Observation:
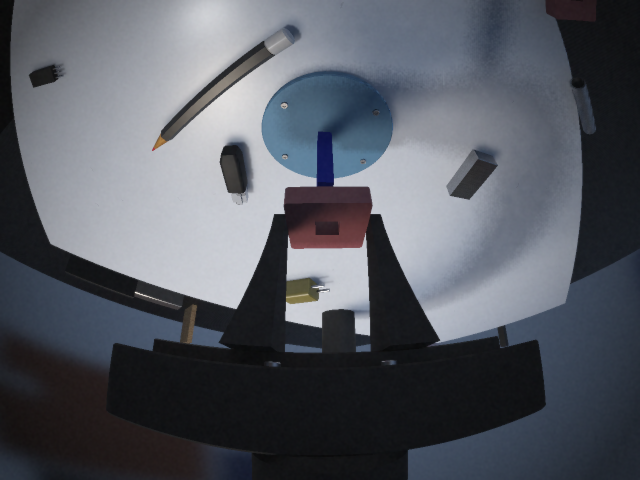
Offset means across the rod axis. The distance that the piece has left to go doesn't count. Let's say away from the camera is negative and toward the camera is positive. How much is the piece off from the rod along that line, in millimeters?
+2.7 mm

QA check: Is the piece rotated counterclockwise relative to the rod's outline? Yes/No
Yes
